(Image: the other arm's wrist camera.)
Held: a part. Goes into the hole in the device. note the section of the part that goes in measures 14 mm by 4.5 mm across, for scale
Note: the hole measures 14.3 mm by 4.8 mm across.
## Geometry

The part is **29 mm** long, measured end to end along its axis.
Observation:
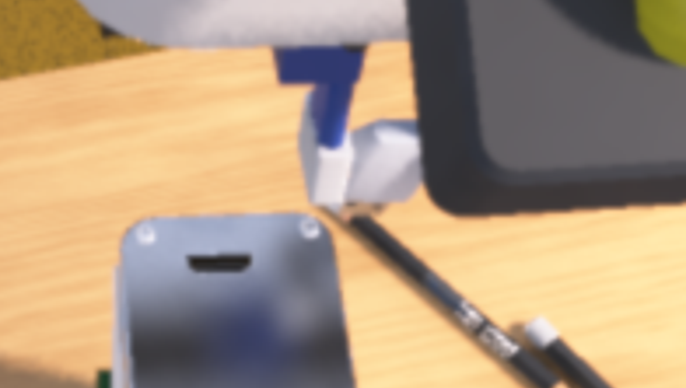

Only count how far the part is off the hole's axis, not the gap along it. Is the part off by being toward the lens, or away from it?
Away from the lens, 21 mm.

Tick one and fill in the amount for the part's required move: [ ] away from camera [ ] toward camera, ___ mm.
Toward camera, 21 mm

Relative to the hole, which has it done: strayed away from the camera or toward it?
away

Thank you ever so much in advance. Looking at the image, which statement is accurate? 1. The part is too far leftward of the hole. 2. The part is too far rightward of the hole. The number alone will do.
2

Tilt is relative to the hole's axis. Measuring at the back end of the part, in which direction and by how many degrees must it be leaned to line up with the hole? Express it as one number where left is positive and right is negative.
+9°

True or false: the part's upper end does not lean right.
false

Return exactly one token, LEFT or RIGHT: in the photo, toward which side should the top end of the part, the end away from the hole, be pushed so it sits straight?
LEFT
